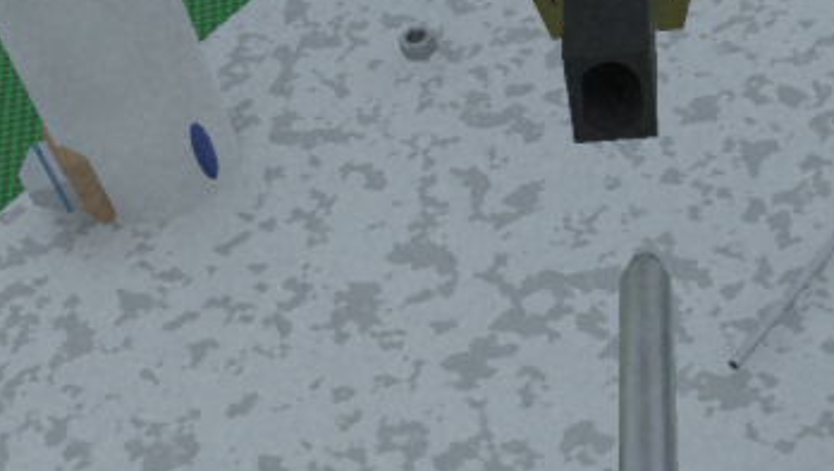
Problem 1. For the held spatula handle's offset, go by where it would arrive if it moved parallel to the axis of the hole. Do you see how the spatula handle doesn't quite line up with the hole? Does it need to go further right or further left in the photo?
It needs to go further left.
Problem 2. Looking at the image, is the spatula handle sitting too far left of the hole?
No
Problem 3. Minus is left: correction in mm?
-4.6 mm
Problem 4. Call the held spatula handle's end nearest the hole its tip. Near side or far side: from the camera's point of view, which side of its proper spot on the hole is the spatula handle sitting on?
Far side
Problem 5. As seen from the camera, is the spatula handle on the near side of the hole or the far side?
far
